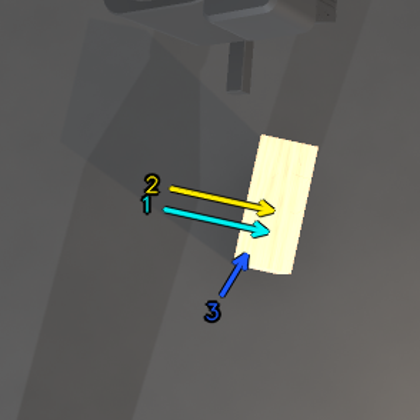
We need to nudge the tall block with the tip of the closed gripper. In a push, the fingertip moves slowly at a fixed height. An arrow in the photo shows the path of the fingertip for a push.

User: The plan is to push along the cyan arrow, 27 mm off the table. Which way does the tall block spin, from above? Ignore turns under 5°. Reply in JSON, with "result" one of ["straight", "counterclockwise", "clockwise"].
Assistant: {"result": "counterclockwise"}
